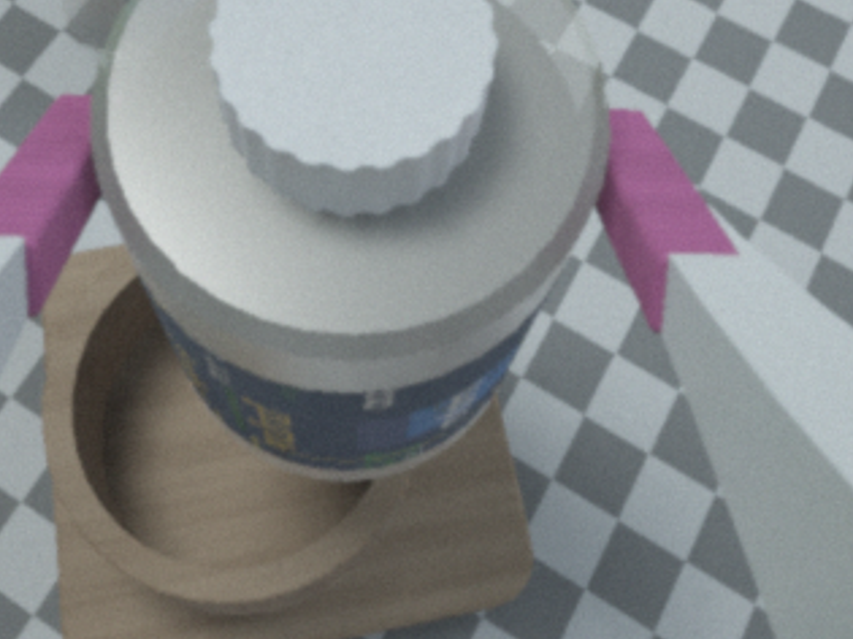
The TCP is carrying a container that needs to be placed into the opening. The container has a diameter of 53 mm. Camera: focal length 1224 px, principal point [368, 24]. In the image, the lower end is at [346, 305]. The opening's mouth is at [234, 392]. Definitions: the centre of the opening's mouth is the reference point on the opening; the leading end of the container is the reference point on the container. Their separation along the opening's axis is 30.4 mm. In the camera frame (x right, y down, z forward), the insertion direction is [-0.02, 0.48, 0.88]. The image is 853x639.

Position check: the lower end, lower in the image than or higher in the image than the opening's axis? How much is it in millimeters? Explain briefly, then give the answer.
Lower end at [346, 305], opening at [234, 392]
Gap along the axis ≈ 30.4 mm
Pushed straight in, it lands at [344, 351]
Its miss has a component of 41.3 px toward the top of the picture
Scale that way ≈ 5.72 px/mm
Offset = 41.3 / 5.72 = 7.2 mm
=> higher, 7.2 mm

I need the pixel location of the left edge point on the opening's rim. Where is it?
[72, 391]

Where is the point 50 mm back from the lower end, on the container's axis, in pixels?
[349, 191]

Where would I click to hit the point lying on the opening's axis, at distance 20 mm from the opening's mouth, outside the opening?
[225, 366]

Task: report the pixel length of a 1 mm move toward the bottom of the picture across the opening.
5.8

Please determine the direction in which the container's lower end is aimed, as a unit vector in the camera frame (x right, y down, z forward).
[-0.02, 0.48, 0.88]

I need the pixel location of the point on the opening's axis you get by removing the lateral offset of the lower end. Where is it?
[220, 350]

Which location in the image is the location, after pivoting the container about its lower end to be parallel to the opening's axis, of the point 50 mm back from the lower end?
[349, 191]
